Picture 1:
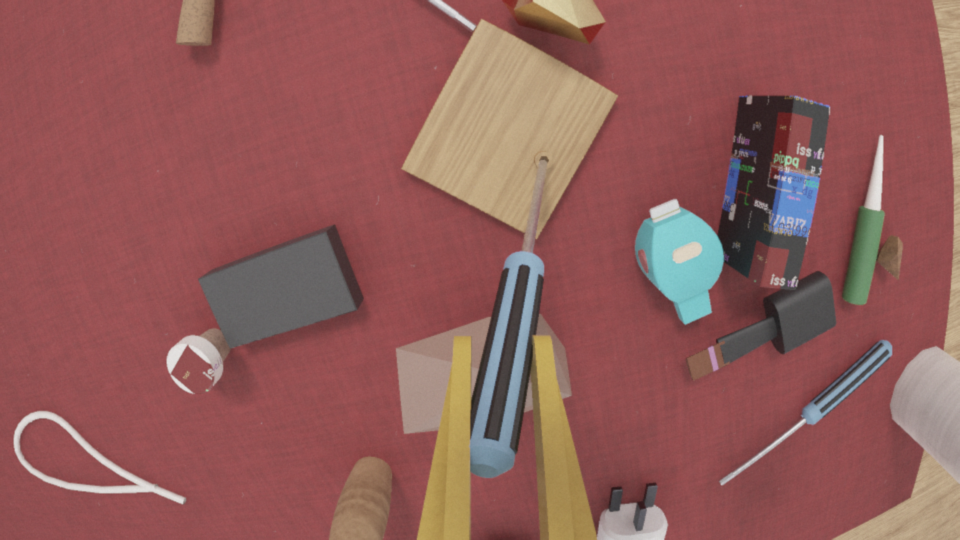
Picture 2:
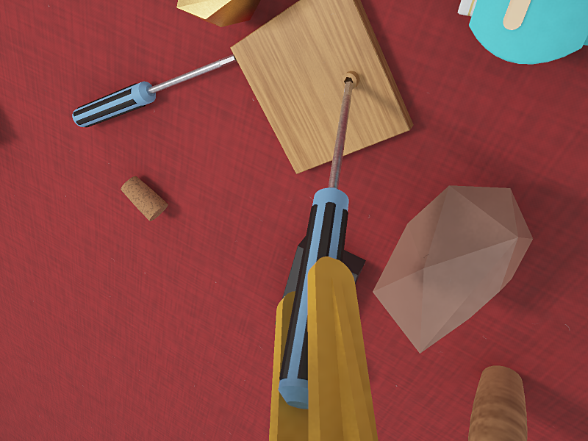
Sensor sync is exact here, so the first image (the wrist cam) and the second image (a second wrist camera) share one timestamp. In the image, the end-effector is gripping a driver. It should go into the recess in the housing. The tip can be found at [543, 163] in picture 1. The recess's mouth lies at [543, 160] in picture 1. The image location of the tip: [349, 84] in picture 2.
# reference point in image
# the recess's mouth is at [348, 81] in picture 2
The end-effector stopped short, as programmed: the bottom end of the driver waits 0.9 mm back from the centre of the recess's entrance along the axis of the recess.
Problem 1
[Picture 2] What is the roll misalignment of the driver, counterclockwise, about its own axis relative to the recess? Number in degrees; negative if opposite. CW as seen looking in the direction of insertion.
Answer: 13
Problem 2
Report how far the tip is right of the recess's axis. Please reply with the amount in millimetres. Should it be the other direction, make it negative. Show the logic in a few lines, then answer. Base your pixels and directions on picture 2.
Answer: Tip at [349, 84], recess at [348, 81]
Gap along the axis ≈ 0.9 mm
Pushed straight in, it lands at [349, 83]
Its miss has a component of 1.3 px right
Scale that way ≈ 2.06 px/mm
Offset = 1.3 / 2.06 = 0.6 mm
Answer: 0.6
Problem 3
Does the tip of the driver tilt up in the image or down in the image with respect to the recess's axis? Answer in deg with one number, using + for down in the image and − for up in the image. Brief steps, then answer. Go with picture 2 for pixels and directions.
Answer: Tip at [349, 84]
50 mm back along its center line: [337, 161]
If it were straight, that would be at [305, 115]
The difference has a component of 45.4 px down in the image
At about 2.47 px/mm, that's 45.4 / 2.47 = 18.4 mm
Its rear end leans asin(18.4 / 50) = 22° that way, so its tip points up in the image
Answer: -22
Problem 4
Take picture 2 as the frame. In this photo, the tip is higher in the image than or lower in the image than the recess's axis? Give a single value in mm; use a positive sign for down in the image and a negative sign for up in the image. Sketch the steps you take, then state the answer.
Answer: Tip at [349, 84], recess at [348, 81]
Gap along the axis ≈ 0.9 mm
Pushed straight in, it lands at [349, 83]
Its miss has a component of 2.1 px down in the image
Scale that way ≈ 2.2 px/mm
Offset = 2.1 / 2.2 = 1.0 mm
Answer: 1.0
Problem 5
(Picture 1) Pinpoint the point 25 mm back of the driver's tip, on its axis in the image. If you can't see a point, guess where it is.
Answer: [537, 193]
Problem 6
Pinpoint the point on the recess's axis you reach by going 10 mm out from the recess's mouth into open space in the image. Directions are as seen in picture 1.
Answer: [547, 162]
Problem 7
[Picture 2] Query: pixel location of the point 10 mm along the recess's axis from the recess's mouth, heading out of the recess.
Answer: [341, 86]
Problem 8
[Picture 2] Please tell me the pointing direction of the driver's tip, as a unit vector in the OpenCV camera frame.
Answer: [0.17, -0.79, 0.59]
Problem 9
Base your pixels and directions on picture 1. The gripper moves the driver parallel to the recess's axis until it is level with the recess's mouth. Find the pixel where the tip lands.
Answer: [542, 162]
